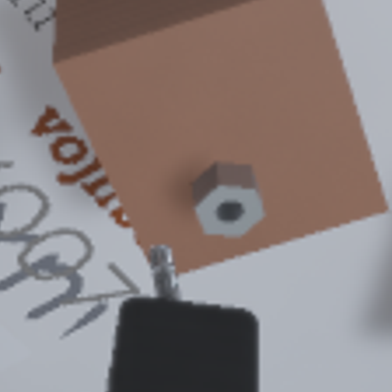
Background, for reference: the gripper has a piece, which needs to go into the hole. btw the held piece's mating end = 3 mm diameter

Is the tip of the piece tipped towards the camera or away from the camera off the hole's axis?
Towards
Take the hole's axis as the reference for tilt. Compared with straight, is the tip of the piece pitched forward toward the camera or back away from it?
The tip is pitched forward toward the camera.
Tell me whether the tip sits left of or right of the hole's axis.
Left
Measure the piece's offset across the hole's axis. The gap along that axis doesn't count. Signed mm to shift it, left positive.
-9.6 mm
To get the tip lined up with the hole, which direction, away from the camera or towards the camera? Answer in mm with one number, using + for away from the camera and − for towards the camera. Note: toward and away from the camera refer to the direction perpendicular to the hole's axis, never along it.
1.7
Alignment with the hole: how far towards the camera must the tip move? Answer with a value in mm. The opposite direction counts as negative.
-1.7
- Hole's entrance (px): (229, 211)
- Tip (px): (159, 251)
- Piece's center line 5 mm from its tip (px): (166, 284)
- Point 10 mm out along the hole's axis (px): (238, 266)
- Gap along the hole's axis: 7.4 mm
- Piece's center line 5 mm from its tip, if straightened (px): (161, 280)
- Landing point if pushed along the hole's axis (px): (156, 211)
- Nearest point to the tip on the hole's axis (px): (235, 251)
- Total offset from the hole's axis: 9.8 mm
